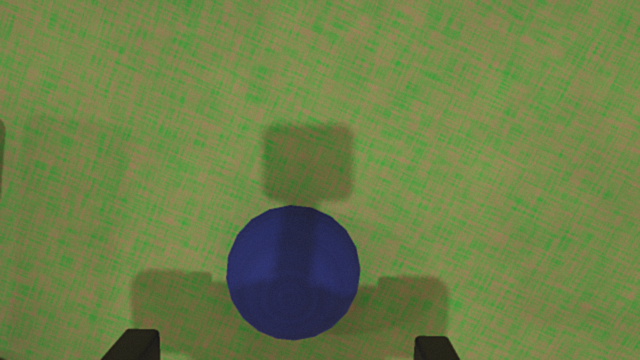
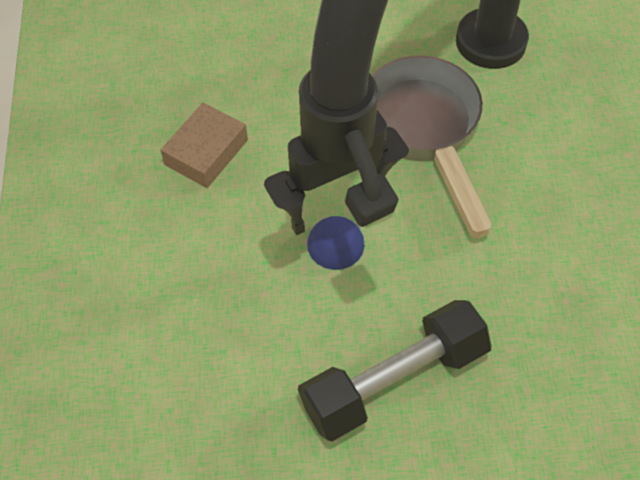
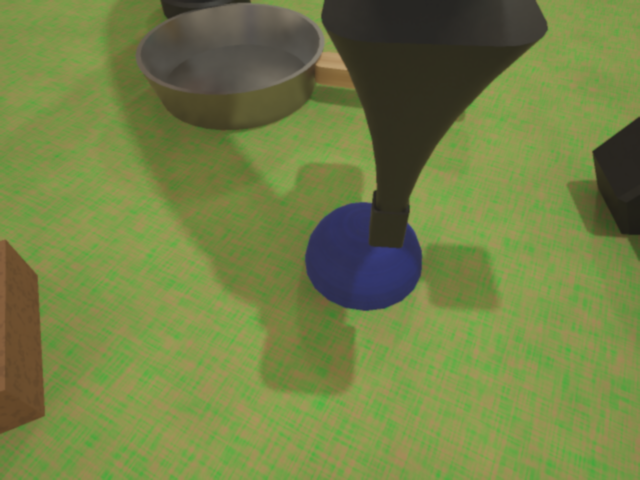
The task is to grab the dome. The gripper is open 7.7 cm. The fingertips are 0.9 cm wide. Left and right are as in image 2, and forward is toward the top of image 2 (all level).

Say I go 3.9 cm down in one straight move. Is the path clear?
Yes.
